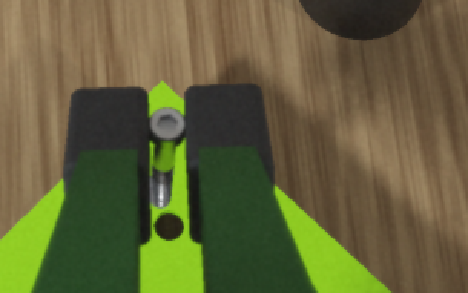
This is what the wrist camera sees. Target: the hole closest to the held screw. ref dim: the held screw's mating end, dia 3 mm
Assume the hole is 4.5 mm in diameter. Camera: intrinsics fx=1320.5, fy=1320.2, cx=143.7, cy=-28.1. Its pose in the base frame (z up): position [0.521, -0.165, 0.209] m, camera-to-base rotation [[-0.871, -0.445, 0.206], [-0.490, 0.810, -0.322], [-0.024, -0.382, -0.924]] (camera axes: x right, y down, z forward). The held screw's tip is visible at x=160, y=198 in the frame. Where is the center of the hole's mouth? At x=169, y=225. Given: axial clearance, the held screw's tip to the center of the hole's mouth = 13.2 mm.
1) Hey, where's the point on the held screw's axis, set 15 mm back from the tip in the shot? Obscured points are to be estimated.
x=164, y=155
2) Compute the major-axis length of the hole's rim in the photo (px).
30
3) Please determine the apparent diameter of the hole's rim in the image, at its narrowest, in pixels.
30
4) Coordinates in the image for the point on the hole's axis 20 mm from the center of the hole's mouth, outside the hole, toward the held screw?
x=167, y=194
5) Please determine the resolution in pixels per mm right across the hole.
6.8
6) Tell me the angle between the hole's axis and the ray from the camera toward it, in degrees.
12
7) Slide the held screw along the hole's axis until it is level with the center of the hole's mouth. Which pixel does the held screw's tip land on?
x=161, y=218
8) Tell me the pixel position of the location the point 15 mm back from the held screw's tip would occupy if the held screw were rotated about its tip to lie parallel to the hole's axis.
x=158, y=172
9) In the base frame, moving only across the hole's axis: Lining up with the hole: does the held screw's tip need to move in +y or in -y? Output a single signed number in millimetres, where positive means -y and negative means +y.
0
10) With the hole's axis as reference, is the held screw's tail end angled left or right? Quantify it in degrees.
3° right
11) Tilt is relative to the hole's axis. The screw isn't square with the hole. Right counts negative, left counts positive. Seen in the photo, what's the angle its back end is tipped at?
-3°
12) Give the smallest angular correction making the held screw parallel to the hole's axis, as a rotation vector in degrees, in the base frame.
[-9, -2, 0]
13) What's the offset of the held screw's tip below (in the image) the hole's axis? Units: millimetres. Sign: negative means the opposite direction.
-1
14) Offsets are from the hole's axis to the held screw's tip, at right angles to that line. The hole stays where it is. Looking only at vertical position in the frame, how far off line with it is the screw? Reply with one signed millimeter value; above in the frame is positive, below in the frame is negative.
+1 mm
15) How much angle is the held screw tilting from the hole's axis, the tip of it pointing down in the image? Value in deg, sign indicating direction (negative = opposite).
9
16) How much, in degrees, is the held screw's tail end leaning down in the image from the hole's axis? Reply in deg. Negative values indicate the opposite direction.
-9
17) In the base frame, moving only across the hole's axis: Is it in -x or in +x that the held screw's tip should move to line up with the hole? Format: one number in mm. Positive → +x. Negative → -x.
-1
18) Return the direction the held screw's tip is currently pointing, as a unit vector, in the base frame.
[-0.03, 0.16, -0.99]
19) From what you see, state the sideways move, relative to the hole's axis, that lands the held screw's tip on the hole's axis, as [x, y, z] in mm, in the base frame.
[-1.4, 0.4, 0.0]
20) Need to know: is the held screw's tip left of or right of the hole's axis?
Left
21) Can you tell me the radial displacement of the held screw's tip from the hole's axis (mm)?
1
